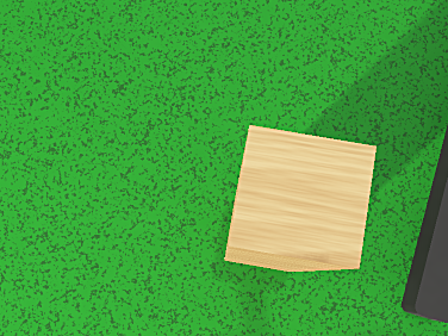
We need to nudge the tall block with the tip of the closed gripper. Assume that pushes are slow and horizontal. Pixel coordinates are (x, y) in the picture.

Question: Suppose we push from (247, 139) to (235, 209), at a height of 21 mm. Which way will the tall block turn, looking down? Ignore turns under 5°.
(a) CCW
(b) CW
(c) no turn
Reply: a

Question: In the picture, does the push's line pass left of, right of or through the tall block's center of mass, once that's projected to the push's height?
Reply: Left of it

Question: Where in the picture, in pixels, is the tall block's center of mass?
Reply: (276, 221)
